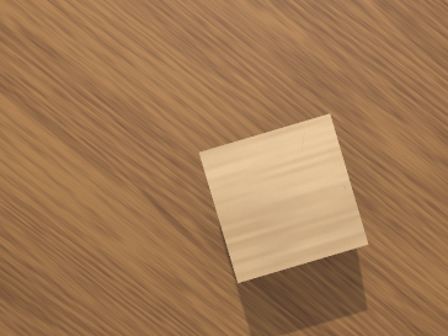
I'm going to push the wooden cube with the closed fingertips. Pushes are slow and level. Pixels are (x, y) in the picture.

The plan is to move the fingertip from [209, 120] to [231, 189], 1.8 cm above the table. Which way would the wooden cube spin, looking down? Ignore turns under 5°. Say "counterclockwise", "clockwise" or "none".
counterclockwise
